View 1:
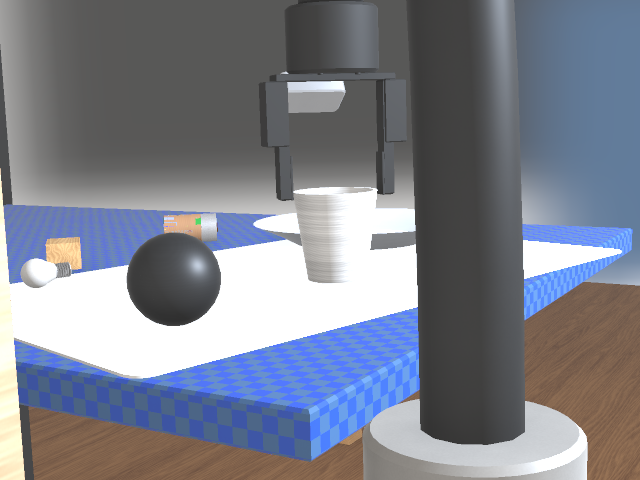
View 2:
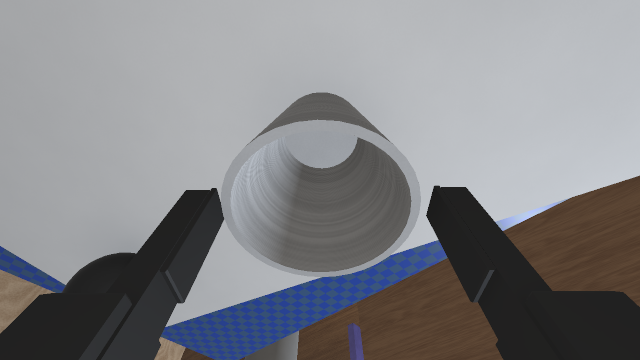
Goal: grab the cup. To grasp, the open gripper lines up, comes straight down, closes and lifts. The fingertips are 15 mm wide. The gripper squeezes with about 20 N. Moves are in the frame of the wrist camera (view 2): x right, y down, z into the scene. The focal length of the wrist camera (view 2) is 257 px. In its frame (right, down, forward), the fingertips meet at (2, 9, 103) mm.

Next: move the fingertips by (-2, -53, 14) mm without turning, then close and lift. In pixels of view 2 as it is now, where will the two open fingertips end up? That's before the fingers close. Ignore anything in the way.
(229, 84) and (411, 81)

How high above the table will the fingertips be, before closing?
32 mm

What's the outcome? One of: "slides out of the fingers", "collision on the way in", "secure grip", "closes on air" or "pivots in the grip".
slides out of the fingers
